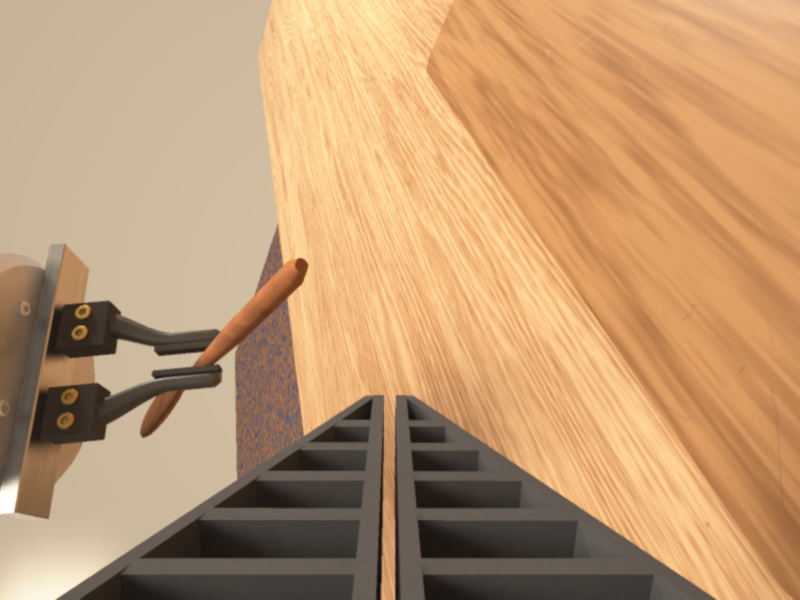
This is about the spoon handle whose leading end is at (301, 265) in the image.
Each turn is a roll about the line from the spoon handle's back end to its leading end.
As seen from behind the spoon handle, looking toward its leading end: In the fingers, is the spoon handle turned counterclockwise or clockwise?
counterclockwise
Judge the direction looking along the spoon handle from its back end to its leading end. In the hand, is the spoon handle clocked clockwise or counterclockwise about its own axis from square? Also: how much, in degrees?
20 degrees counterclockwise
